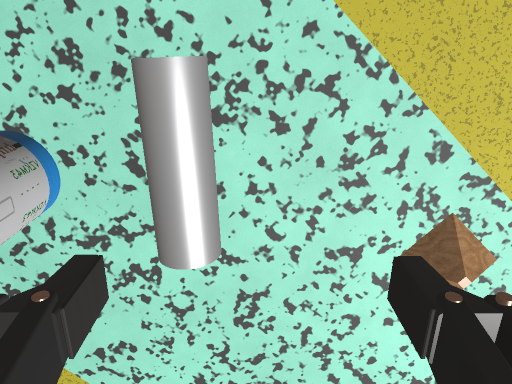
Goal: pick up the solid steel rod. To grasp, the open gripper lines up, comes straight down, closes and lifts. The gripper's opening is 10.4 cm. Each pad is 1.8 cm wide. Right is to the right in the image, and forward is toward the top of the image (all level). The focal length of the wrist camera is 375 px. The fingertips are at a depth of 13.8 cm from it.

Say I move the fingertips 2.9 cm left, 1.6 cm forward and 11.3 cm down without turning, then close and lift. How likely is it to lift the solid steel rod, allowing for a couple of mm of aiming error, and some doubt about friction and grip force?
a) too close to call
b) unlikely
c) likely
c

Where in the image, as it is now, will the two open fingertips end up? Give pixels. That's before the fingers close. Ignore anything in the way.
[121, 155] and [286, 157]

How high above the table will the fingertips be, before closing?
0.9 cm
